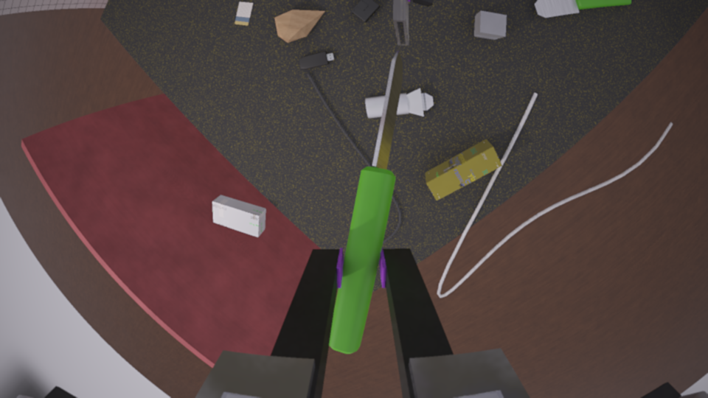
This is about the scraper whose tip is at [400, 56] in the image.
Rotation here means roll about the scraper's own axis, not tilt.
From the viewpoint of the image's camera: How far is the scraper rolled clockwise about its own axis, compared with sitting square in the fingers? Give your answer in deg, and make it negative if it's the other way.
-16
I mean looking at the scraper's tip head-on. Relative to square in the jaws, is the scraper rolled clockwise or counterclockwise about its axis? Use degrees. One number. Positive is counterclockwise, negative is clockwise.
-16
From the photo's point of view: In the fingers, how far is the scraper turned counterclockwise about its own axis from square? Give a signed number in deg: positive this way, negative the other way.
16
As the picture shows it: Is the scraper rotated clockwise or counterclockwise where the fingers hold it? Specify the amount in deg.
Counterclockwise, 16 deg
